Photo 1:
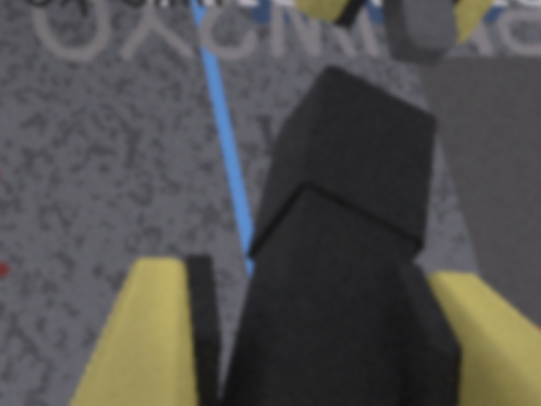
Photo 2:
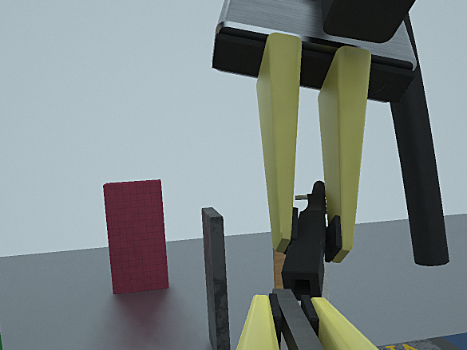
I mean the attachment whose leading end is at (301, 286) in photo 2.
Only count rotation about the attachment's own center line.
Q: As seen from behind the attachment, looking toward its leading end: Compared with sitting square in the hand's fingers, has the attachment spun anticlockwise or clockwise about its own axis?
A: clockwise
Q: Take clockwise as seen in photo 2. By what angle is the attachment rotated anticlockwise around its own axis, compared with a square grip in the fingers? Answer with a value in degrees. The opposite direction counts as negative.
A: 22
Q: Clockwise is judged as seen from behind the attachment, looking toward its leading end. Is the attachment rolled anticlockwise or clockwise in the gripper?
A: clockwise
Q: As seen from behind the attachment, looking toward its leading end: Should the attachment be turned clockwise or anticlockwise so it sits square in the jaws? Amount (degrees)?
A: anticlockwise, 22 degrees
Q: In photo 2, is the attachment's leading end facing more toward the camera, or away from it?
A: toward
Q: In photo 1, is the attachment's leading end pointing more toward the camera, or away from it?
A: away
